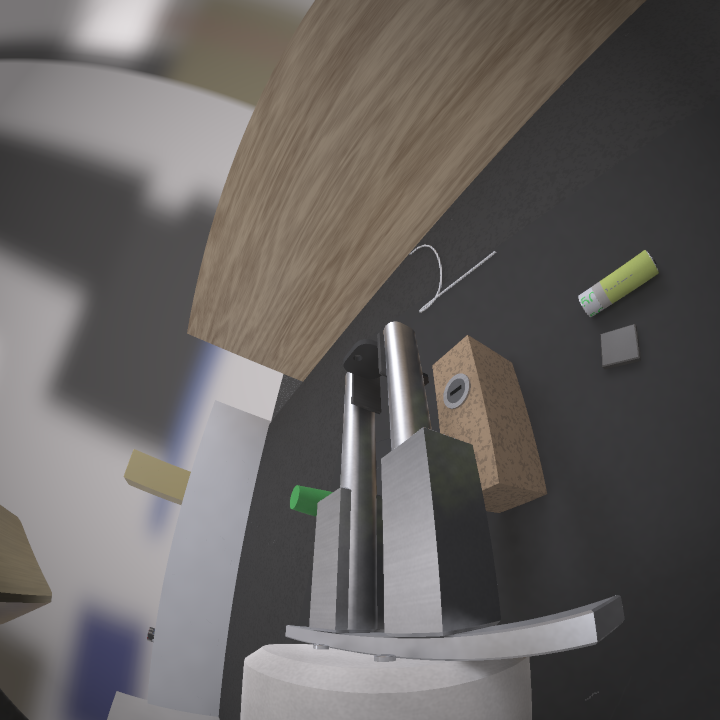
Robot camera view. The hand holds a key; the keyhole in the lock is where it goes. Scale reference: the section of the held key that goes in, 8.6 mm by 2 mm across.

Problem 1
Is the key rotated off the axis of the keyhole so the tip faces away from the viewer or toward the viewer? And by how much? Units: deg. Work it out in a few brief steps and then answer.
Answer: If it were straight, the key would be seen about 57° from end-on
It's seen about 53° from end-on
Its tail end leans 57 - 53 = 4° toward the viewer, so its tip points away from the viewer
Answer: Away, 4 deg
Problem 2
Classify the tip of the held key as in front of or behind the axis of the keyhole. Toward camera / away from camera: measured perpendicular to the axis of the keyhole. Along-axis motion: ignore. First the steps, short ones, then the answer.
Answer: Tip at (426, 382), keyhole at (455, 390)
Gap along the axis ≈ 21.9 mm
Pushed straight in, it lands at (457, 396)
Its miss has a component of 3.5 px toward the viewer
Scale that way ≈ 1.12 px/mm
Offset = 3.5 / 1.12 = 3.1 mm
Answer: In front
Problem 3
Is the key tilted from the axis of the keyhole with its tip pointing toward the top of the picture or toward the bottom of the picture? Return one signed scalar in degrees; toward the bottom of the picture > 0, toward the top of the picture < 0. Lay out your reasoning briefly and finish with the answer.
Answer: Tip at (426, 382)
30 mm back along its center line: (378, 363)
If it were straight, that would be at (377, 360)
The difference has a component of 2.9 px toward the bottom of the picture
At about 2.14 px/mm, that's 2.9 / 2.14 = 1.4 mm
Its tail end leans asin(1.4 / 30) = 3° that way, so its tip points toward the top of the picture
Answer: -3
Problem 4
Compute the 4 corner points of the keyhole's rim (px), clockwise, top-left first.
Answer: (449, 393), (461, 384), (461, 388), (450, 396)
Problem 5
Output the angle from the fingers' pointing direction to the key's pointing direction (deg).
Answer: 85 deg
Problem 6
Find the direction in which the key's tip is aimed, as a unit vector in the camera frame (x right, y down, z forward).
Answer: [0.85, 0.32, 0.41]
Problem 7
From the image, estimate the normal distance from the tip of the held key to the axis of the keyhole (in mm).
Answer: 4.1 mm
